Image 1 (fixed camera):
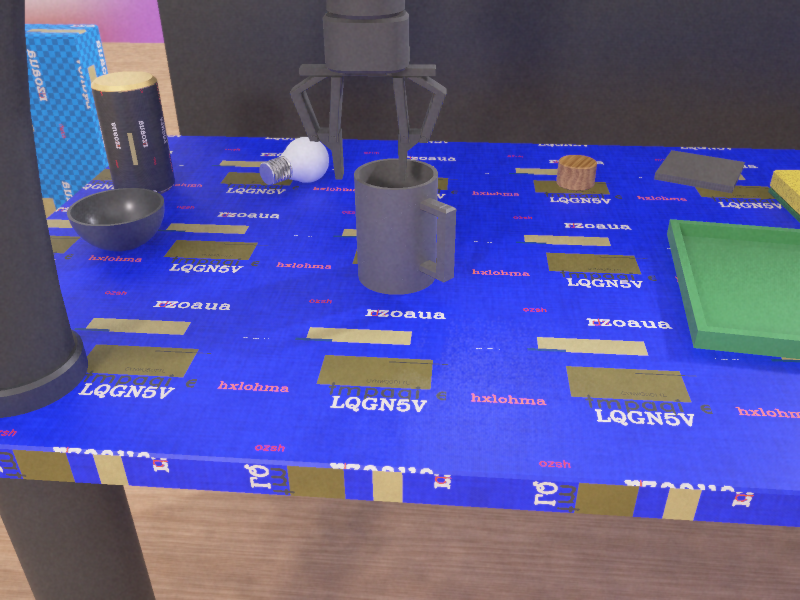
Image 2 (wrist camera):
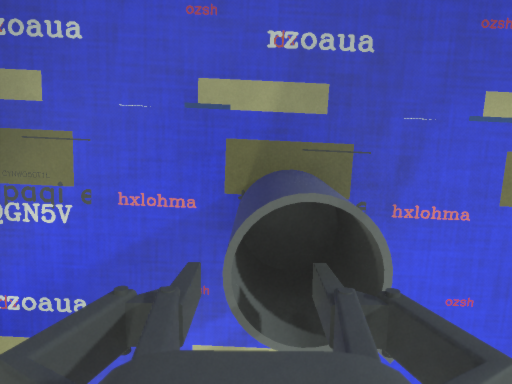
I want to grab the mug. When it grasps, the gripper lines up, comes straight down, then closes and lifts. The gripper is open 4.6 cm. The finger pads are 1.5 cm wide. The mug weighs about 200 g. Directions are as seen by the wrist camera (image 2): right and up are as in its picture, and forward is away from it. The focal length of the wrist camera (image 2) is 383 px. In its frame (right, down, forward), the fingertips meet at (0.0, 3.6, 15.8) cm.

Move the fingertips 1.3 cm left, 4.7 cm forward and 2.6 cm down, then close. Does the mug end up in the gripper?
No.

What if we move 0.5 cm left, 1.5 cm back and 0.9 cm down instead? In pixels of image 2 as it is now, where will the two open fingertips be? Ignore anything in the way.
(182, 312) and (305, 313)

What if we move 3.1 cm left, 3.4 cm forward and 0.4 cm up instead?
(149, 255) and (241, 255)
